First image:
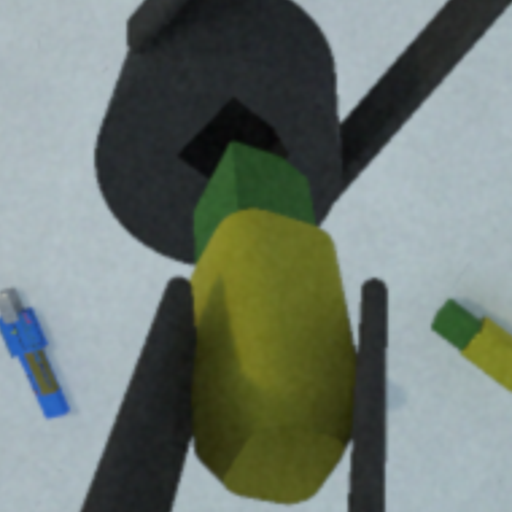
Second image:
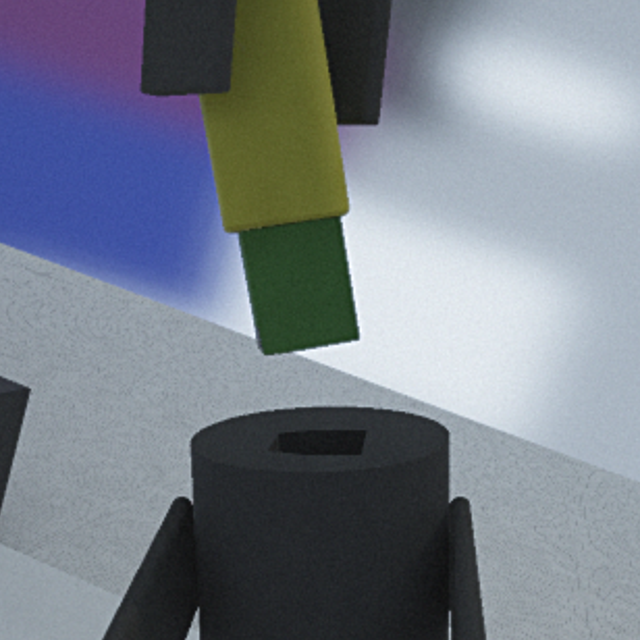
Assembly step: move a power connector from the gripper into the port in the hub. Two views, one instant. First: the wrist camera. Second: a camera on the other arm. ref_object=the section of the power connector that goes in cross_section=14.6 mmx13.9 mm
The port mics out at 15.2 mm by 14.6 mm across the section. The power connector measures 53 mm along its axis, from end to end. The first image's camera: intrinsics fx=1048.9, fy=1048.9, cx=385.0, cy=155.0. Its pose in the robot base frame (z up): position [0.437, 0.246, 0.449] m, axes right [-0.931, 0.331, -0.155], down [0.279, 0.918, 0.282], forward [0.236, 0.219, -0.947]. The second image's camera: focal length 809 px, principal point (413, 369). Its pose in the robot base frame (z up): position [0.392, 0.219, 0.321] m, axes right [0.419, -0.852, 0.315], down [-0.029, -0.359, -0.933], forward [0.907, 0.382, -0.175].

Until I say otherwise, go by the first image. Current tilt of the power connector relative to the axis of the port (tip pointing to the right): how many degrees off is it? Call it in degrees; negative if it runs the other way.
-7
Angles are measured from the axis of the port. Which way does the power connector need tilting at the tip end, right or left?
Right
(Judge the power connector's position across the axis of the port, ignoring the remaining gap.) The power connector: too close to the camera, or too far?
Too close
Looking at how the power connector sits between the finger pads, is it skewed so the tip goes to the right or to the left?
Left
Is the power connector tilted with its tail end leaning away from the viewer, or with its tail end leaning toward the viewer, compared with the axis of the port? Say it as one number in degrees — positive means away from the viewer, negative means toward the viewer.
+5
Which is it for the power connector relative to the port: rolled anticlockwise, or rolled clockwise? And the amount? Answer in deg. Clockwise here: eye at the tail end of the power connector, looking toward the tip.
Anticlockwise, 16°
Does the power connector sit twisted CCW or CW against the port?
It sits twisted 16° CCW.
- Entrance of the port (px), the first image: (237, 151)
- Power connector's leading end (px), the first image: (253, 189)
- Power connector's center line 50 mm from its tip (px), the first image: (281, 443)
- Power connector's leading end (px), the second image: (306, 344)
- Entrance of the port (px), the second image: (318, 441)
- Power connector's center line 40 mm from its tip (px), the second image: (259, 70)
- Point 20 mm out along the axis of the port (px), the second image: (316, 316)
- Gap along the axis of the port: 16.2 mm
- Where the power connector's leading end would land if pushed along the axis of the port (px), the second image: (309, 448)
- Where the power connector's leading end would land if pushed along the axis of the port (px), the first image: (257, 139)
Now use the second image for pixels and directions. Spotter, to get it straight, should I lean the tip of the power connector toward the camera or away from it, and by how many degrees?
Away from the camera, 2°
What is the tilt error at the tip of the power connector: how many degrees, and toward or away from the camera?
2° toward the camera
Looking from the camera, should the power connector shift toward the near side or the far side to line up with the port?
Far side
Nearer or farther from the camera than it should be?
nearer
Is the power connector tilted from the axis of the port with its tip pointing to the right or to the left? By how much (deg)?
Right, 8°
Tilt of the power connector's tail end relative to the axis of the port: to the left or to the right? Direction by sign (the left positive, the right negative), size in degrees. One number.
+8
